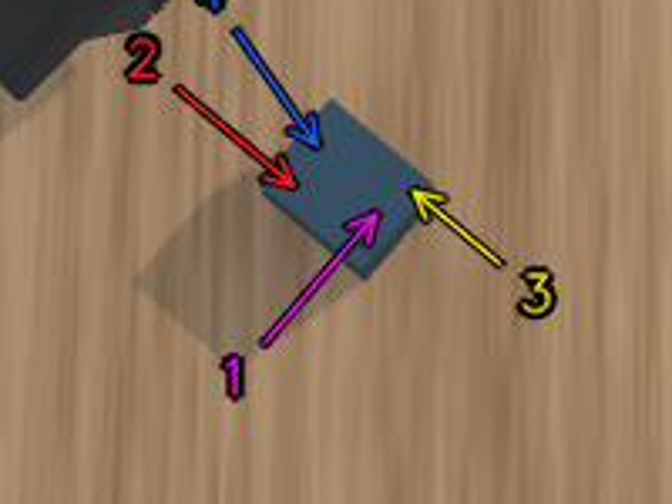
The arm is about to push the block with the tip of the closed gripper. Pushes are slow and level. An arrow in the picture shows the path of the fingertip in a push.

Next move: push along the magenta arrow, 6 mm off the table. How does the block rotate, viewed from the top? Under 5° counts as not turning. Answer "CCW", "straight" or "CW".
CCW
